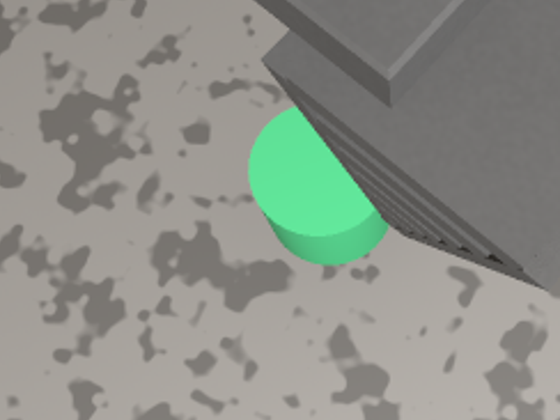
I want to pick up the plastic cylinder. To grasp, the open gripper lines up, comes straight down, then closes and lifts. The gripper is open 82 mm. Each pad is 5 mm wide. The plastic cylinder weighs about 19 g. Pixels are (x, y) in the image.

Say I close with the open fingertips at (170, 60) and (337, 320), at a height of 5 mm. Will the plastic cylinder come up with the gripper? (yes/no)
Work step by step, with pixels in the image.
Way in: clear.
The fingers overlap it by 21 mm from their tips.
They only catch its edge, so the first finger pushes it aside.
Answer: no
